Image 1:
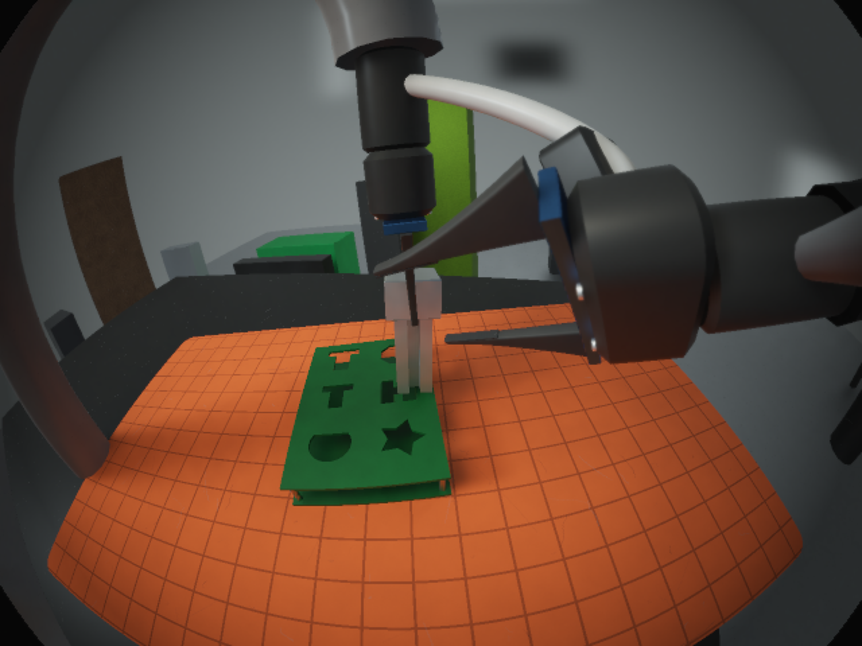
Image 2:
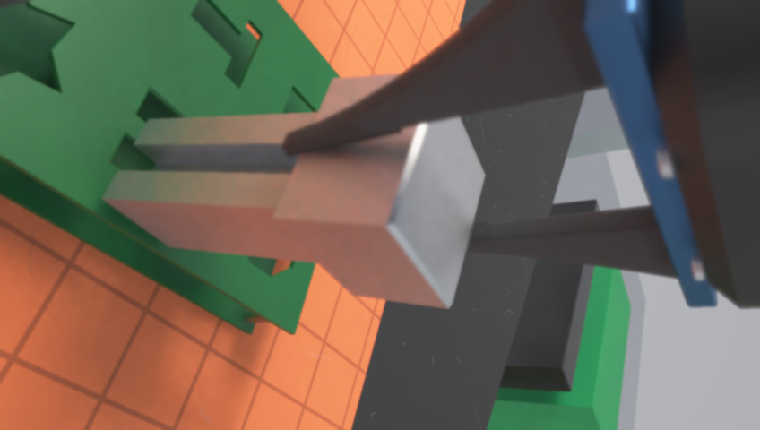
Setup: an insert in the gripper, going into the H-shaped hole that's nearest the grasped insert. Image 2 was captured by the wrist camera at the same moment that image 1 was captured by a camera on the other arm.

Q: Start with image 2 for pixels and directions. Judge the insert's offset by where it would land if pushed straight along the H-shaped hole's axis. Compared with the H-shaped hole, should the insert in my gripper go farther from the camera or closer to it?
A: It should go farther from the camera.
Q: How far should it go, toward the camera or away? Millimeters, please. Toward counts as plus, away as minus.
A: -11 mm
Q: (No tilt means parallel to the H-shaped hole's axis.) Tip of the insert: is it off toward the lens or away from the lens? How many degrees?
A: Toward the lens, 2°
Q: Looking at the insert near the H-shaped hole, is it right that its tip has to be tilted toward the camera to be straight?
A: No
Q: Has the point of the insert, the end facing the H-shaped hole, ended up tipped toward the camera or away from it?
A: Toward the camera
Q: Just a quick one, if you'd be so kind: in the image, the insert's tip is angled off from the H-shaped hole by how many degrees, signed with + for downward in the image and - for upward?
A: -10°
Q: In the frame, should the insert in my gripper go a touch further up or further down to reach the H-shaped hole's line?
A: up
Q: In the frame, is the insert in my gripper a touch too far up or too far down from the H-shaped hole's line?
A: down
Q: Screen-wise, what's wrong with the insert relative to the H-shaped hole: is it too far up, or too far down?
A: It's too far down on the screen.
